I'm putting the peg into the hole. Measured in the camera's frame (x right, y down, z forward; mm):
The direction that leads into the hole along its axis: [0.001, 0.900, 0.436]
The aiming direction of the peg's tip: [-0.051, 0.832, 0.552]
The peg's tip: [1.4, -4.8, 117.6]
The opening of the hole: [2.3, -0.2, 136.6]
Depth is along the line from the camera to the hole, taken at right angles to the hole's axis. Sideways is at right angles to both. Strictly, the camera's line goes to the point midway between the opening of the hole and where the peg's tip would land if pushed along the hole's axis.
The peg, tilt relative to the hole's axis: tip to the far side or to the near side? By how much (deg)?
far side, 8°

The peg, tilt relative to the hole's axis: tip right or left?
left

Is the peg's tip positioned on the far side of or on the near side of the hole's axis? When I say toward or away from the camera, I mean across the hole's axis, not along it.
near side

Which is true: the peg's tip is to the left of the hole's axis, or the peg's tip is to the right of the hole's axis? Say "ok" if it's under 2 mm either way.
ok
